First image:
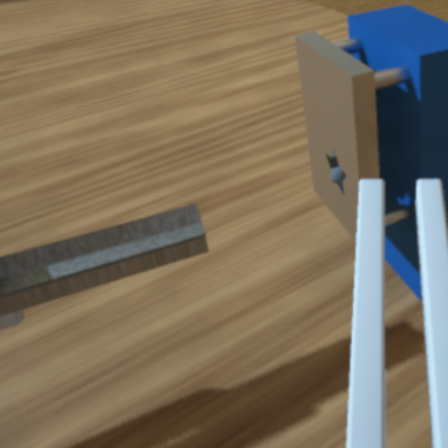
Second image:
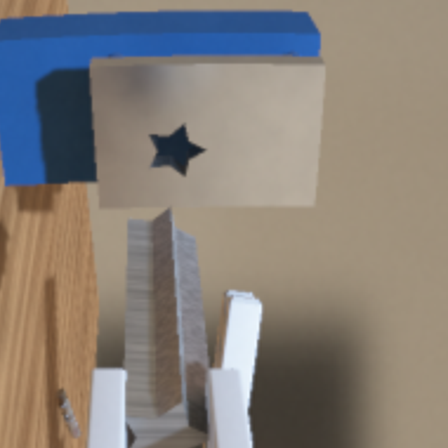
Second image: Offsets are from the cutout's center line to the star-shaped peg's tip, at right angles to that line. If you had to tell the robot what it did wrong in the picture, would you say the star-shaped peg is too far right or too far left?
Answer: I'd say it's too far left.
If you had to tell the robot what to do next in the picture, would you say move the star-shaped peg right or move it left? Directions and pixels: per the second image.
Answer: I'd say move it right.
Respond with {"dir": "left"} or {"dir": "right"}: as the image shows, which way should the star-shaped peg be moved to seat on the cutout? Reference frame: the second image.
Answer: {"dir": "right"}
